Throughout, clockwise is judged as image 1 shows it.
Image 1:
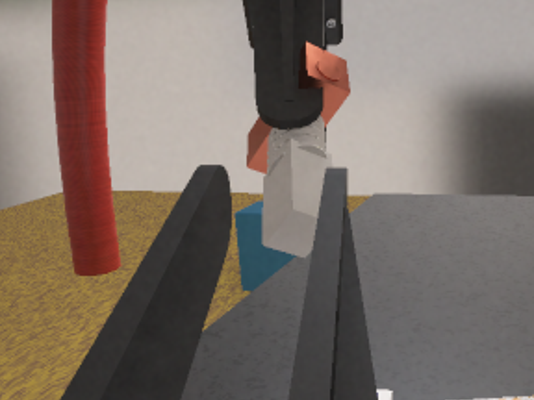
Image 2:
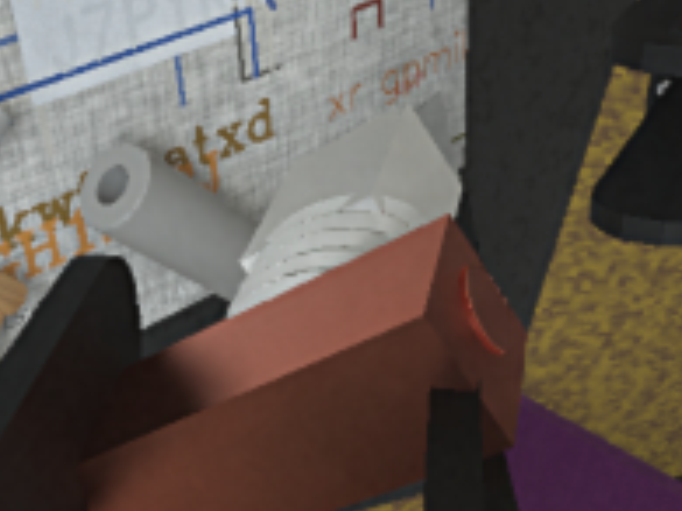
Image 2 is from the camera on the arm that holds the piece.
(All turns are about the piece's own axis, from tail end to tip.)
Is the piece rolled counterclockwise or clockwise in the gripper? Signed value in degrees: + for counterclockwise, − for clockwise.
-32
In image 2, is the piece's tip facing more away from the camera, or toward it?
away
